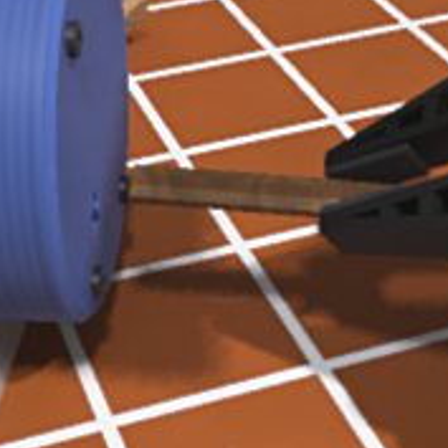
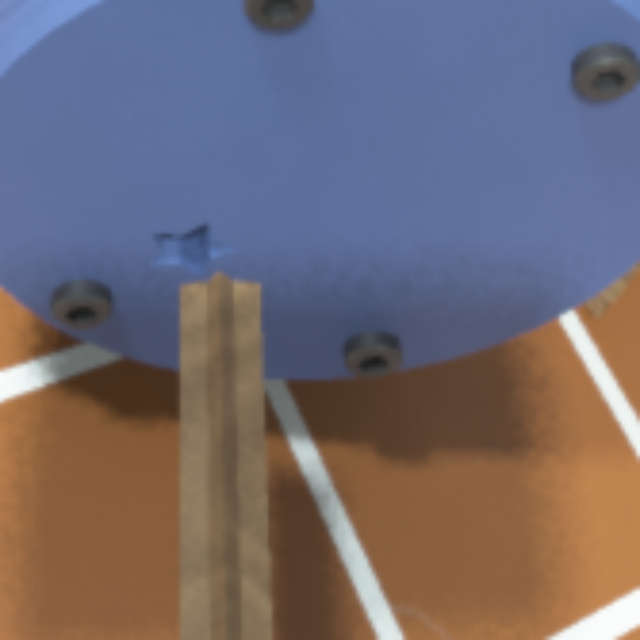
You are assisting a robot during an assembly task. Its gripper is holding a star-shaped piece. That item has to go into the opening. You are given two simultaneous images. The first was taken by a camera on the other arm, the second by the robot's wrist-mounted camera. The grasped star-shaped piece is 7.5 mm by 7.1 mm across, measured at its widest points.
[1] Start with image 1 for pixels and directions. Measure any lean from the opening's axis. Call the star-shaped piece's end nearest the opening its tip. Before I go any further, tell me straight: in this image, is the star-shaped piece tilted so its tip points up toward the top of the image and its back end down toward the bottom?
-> Yes
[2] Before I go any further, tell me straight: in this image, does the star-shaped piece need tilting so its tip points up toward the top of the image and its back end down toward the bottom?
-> No
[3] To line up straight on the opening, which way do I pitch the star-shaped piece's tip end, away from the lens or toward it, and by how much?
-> Away from the lens, 2°
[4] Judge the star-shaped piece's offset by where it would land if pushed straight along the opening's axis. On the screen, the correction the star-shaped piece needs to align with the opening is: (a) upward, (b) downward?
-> (b) downward
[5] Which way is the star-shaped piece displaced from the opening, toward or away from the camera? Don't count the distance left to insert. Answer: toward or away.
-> toward
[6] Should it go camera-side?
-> No.
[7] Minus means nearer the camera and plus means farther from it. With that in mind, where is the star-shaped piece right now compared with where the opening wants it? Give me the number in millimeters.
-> -3.3 mm
